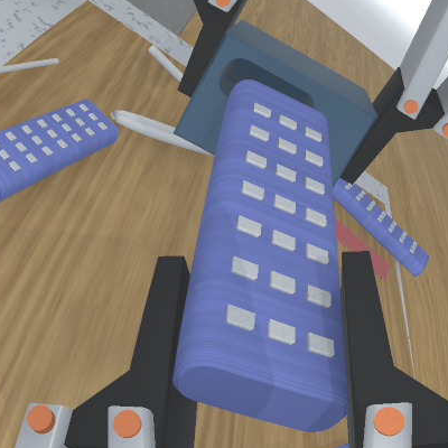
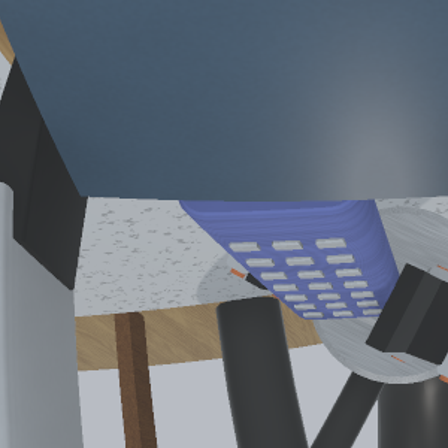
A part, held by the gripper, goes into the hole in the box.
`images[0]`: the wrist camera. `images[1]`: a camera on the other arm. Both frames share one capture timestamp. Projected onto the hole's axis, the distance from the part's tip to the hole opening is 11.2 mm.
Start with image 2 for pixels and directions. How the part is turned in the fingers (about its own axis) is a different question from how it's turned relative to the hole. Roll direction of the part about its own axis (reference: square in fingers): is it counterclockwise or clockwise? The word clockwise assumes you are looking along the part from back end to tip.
Clockwise

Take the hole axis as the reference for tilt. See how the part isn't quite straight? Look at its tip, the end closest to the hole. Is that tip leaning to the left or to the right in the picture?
Left

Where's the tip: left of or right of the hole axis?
Right

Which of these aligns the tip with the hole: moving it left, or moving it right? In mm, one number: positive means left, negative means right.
4.9

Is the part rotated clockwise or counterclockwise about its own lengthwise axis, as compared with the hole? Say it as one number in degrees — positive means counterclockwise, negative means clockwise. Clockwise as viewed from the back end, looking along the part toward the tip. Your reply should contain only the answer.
1

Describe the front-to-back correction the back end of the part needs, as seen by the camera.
Leaning toward the camera

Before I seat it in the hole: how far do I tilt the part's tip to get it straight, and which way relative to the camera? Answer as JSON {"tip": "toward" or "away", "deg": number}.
{"tip": "away", "deg": 11}
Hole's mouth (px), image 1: (266,94)
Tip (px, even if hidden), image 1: (278,111)
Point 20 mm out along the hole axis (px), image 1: (262,109)
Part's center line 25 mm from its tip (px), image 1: (275,157)
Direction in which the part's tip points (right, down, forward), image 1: [-0.06, -0.61, 0.79]
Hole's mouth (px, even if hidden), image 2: (227,141)
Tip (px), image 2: (266,178)
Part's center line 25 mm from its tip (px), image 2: (296,222)
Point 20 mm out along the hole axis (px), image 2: (242,207)
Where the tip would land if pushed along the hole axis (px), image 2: (260,139)
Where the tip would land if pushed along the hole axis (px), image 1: (279,103)

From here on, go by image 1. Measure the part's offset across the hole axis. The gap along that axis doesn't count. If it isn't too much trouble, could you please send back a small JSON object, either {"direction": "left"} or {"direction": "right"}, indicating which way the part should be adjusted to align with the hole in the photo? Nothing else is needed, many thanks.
{"direction": "left"}

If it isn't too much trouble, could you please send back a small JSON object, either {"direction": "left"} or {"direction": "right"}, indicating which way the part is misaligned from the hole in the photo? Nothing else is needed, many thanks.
{"direction": "right"}
